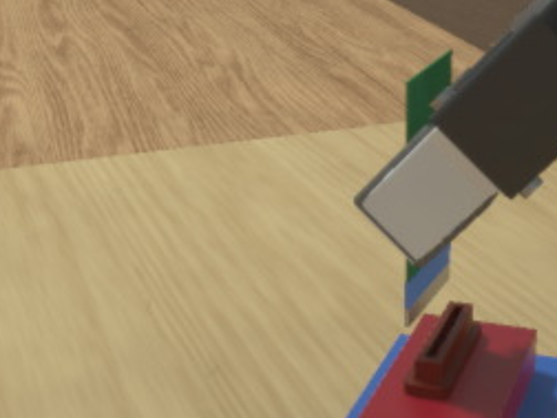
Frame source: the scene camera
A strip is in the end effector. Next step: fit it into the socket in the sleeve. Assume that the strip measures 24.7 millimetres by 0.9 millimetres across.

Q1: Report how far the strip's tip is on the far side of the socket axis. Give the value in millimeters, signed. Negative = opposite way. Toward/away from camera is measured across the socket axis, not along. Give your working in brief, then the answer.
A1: Lower end at (428, 301), socket at (445, 329)
Gap along the axis ≈ 6.1 mm
Pushed straight in, it lands at (427, 327)
Its miss has a component of 0.8 px farther from the camera
Scale that way ≈ 2.08 px/mm
Offset = 0.8 / 2.08 = 0.4 mm
Answer: 0.4

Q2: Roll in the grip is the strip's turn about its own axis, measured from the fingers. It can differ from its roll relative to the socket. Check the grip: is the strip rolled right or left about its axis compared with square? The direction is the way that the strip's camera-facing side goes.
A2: left

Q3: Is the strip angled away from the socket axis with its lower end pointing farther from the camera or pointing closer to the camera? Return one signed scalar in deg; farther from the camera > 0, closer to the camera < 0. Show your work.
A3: If it were straight, the strip would be seen about 65° from end-on
It's seen about 63° from end-on
Its top leans 65 - 63 = 2° closer to the camera, so its lower end points farther from the camera
Answer: 2

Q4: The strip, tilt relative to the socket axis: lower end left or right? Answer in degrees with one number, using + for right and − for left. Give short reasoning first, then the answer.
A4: Lower end at (428, 301)
50 mm back along its center line: (430, 73)
If it were straight, that would be at (433, 71)
The difference has a component of 3.5 px left
At about 5.07 px/mm, that's 3.5 / 5.07 = 0.7 mm
Its top leans asin(0.7 / 50) = 1° that way, so its lower end points right
Answer: 1

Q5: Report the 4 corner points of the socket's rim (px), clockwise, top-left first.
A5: (455, 304), (463, 305), (434, 356), (425, 355)

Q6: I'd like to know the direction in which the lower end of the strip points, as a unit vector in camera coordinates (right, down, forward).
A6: [0.02, 0.94, 0.35]

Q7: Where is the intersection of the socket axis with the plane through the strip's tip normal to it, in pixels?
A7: (446, 303)
